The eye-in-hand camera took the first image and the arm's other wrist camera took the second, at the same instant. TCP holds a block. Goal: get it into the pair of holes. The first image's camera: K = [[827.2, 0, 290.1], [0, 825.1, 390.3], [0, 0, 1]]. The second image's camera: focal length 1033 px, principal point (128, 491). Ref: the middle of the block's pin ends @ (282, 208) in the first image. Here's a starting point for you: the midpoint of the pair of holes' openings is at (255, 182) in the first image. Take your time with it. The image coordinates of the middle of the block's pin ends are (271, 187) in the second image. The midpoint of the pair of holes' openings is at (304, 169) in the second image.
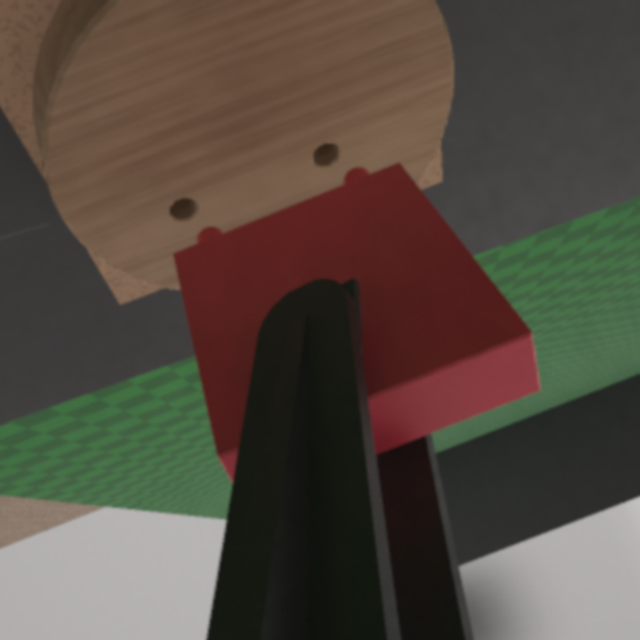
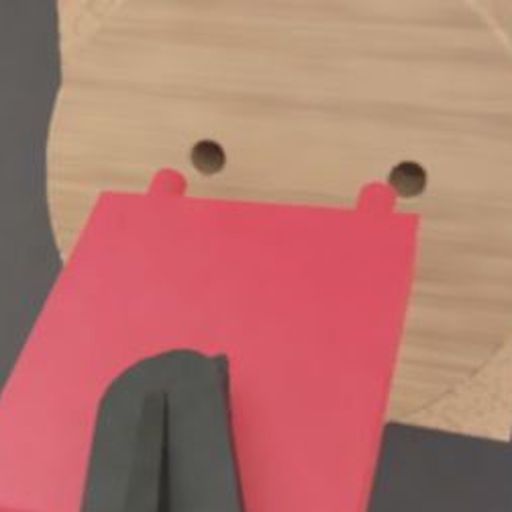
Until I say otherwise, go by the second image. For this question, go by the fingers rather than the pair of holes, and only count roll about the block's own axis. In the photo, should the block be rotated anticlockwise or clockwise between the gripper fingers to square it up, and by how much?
It should be rotated 16° anticlockwise between the fingers.
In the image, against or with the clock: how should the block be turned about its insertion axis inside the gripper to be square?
against the clock
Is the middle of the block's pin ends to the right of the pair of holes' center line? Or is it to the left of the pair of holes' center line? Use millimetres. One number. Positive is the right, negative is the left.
-3.4
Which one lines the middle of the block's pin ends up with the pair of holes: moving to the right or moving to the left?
right
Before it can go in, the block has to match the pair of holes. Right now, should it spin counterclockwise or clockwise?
clockwise
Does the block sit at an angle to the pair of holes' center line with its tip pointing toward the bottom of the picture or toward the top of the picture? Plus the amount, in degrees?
up, 17°
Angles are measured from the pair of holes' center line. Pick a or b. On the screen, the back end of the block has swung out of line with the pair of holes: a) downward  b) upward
a
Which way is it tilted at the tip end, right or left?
left
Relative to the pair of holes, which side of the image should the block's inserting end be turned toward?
Right
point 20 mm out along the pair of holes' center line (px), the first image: (281, 242)
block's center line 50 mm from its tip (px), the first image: (342, 335)
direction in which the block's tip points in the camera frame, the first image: [-0.22, -0.61, 0.76]
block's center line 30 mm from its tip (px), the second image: (227, 313)
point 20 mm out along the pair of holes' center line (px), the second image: (277, 214)
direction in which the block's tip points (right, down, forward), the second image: [0.29, -0.79, 0.55]
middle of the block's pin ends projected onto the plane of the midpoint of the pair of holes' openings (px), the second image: (285, 166)
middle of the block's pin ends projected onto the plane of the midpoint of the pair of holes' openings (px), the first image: (269, 178)
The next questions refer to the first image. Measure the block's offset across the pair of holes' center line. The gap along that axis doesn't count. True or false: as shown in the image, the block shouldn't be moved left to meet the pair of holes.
False
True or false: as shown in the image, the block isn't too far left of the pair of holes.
True
